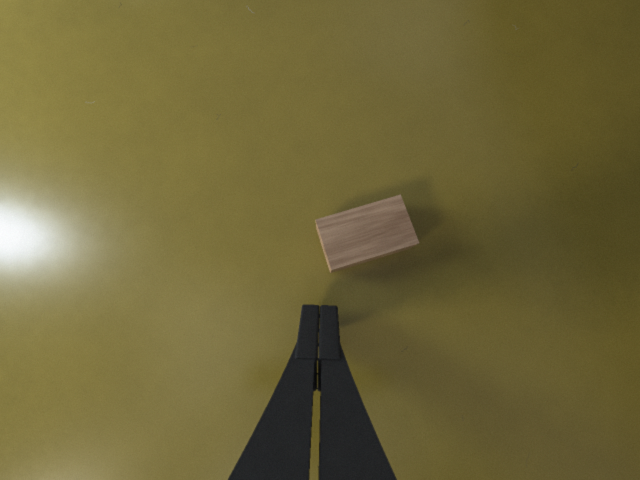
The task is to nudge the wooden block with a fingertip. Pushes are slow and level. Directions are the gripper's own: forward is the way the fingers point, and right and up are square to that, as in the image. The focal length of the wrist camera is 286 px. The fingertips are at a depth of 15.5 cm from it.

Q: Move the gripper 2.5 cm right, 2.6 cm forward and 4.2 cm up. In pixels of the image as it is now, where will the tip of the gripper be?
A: [366, 232]

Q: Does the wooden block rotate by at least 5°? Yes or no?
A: Yes

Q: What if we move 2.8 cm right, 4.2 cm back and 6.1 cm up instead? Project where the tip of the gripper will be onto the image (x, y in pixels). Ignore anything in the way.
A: [408, 243]

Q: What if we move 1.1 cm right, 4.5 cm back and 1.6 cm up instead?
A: [348, 356]
